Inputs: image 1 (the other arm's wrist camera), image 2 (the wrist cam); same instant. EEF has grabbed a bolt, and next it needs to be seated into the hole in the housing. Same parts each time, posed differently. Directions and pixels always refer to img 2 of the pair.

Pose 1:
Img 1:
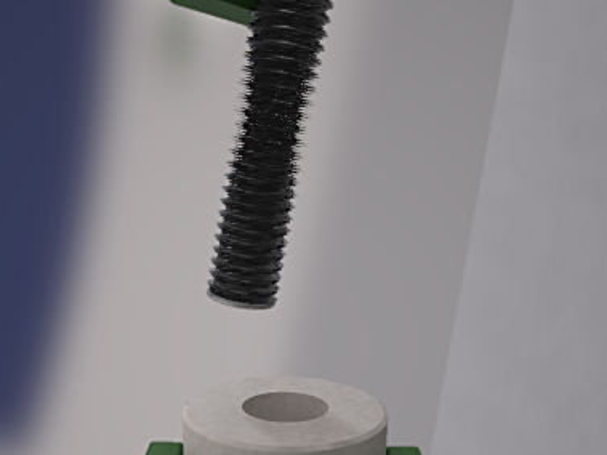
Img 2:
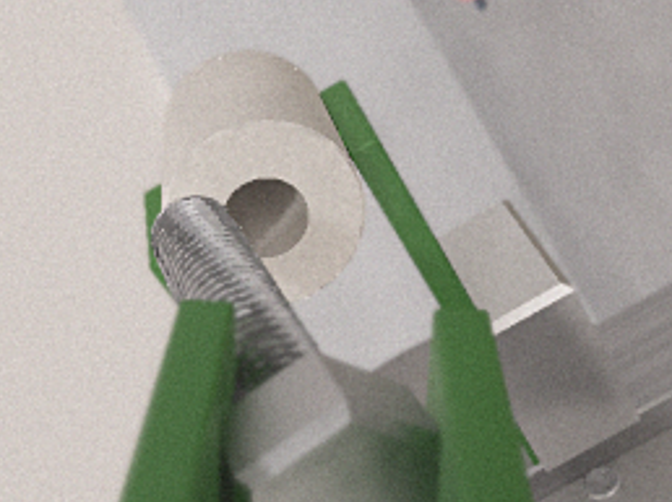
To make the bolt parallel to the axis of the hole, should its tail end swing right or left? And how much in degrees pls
Left, 11 deg
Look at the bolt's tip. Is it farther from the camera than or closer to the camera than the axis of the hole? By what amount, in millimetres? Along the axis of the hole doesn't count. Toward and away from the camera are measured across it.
Closer, 4.0 mm
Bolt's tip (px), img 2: (191, 233)
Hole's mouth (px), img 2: (265, 218)

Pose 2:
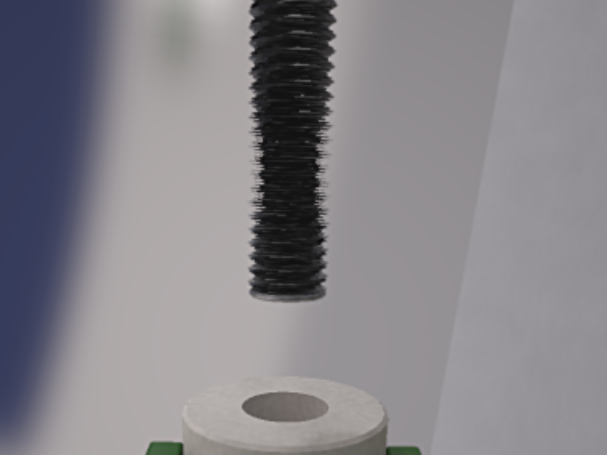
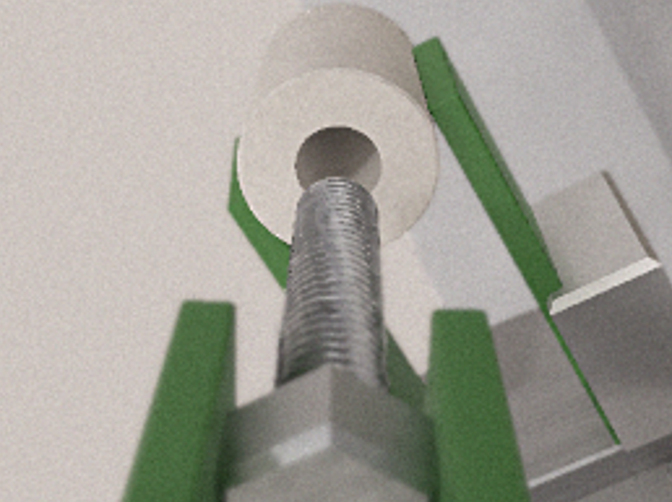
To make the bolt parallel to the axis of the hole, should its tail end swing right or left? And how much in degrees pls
0 deg
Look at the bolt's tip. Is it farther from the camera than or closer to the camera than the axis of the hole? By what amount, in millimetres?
0.0 mm
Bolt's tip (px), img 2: (336, 214)
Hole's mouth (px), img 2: (338, 166)

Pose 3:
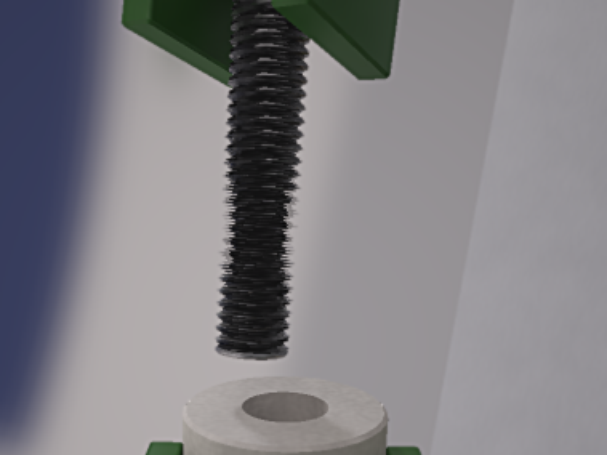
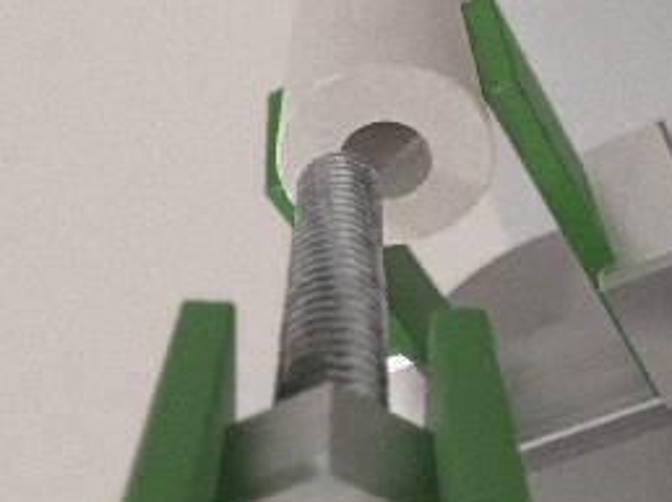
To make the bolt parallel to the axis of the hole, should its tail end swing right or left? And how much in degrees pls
0 deg
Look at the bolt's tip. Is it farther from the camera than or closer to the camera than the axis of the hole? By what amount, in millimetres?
Closer, 0.4 mm
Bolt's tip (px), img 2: (339, 187)
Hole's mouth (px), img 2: (385, 161)
